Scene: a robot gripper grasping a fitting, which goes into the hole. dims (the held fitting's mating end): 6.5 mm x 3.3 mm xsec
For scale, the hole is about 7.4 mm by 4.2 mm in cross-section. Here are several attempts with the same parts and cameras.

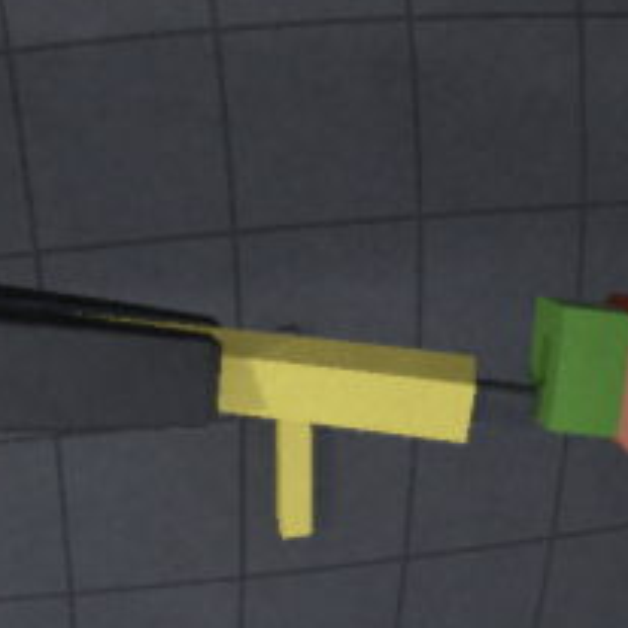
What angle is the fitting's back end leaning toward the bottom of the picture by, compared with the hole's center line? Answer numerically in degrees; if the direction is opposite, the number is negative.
-1

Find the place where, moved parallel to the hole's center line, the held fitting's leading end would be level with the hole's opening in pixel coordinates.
(537,408)

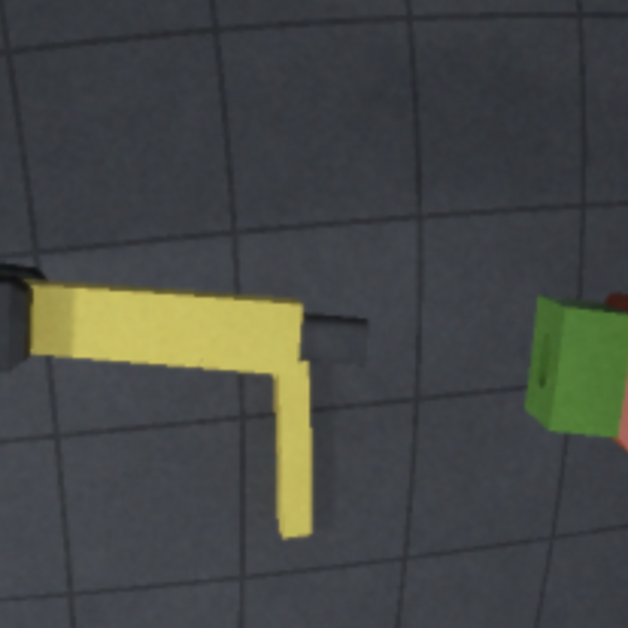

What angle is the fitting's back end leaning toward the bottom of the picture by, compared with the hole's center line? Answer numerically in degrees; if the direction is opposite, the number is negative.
0

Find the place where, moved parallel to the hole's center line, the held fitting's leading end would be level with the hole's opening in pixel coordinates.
(544,360)

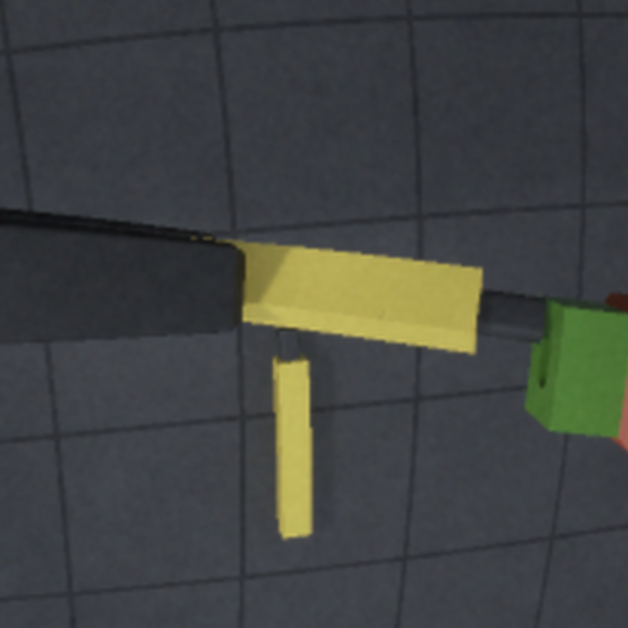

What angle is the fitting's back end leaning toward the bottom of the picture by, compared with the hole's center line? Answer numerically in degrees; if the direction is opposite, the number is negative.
-2

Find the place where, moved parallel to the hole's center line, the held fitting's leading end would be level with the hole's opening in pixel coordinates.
(549,321)

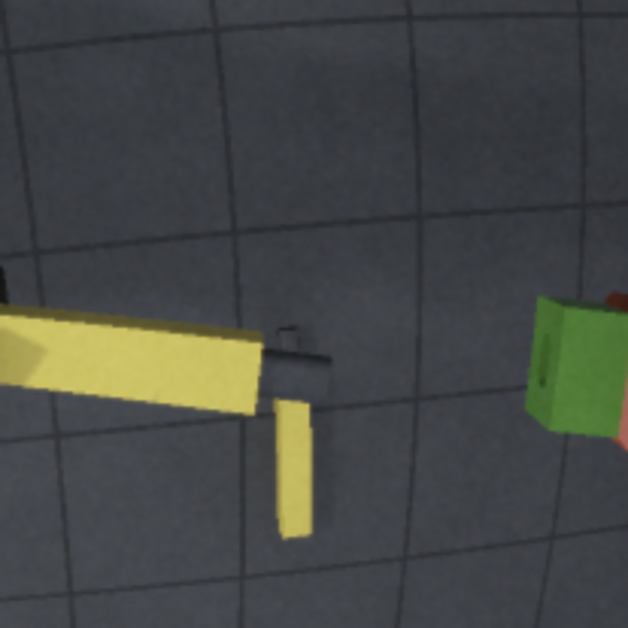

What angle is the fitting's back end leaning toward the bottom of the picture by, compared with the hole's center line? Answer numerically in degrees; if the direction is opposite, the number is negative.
-2

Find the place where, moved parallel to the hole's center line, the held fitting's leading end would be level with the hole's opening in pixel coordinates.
(550,403)

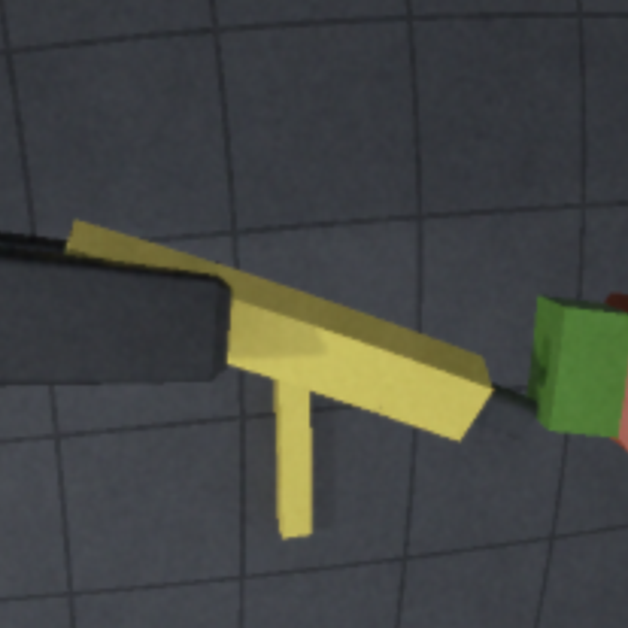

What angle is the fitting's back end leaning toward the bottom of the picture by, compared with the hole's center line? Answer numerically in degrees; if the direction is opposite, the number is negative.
-12

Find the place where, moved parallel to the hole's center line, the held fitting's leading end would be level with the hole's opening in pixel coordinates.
(535,420)

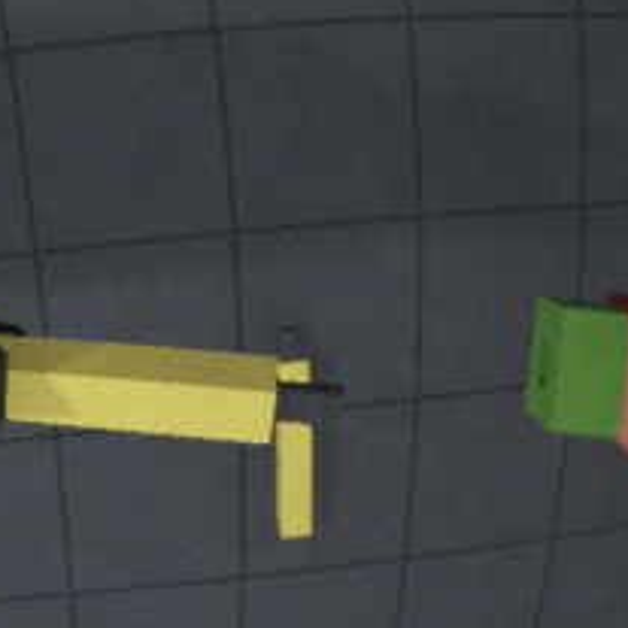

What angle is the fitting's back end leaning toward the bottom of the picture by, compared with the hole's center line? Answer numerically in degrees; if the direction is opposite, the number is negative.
0

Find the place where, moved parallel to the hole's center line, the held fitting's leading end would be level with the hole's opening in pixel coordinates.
(537,426)

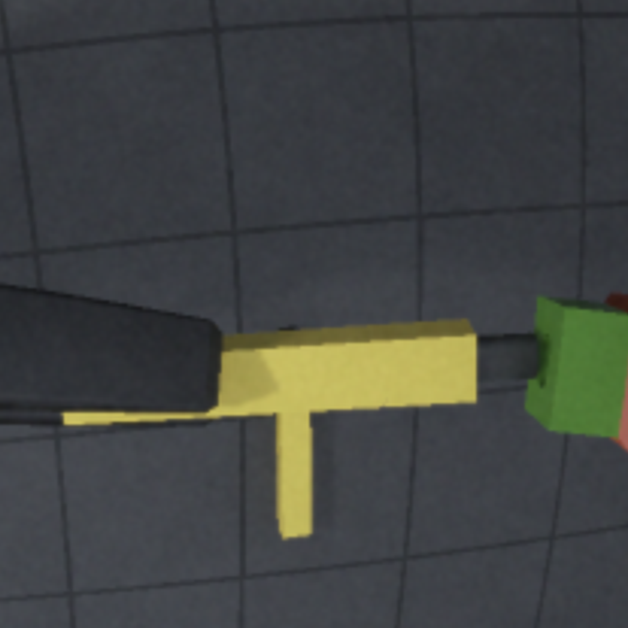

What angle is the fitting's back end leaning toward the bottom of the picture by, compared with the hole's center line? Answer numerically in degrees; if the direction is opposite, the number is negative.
9

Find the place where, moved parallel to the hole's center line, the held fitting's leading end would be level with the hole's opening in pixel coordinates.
(539,356)

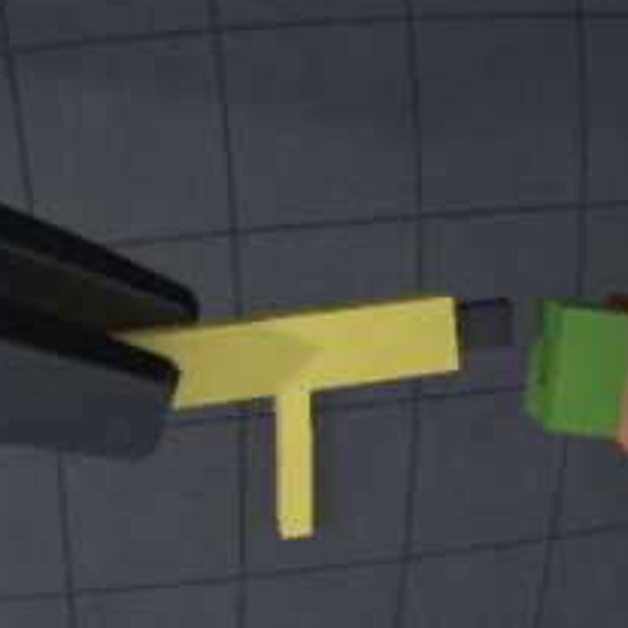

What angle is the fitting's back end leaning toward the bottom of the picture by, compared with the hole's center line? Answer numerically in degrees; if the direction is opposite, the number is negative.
12

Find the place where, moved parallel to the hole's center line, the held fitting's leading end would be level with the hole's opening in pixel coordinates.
(551,326)
